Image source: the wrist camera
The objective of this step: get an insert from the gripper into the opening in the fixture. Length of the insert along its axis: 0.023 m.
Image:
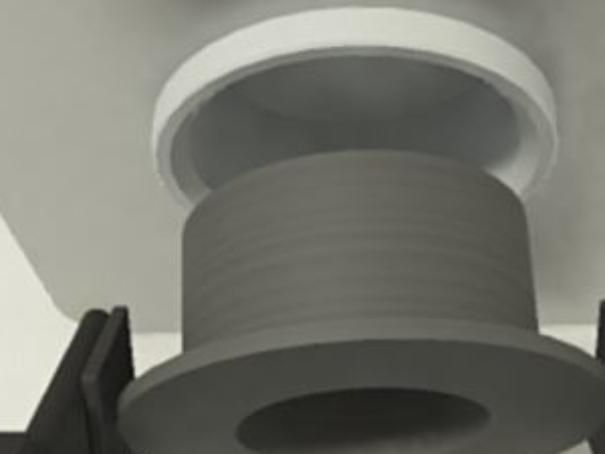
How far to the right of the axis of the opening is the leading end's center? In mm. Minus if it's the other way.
-0.2
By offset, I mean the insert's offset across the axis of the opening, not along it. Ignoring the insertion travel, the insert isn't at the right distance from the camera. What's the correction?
Move it farther from the camera.
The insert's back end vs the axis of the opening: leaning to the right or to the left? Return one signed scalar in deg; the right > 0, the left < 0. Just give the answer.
2
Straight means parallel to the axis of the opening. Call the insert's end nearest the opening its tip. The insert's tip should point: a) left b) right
b
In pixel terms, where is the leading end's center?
(353, 240)
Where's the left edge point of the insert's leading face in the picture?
(183, 249)
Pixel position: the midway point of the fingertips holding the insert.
(362, 373)
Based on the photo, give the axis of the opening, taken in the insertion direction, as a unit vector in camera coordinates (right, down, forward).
[0.00, -0.94, 0.33]
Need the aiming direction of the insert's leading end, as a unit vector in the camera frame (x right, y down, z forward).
[-0.03, -0.94, 0.33]
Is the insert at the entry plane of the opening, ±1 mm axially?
No
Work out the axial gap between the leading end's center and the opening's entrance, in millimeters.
10.6
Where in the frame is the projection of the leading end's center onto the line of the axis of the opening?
(355, 245)
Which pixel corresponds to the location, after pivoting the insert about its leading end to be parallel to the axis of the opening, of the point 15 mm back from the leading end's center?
(355, 360)
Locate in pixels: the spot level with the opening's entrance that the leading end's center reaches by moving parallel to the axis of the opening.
(351, 161)
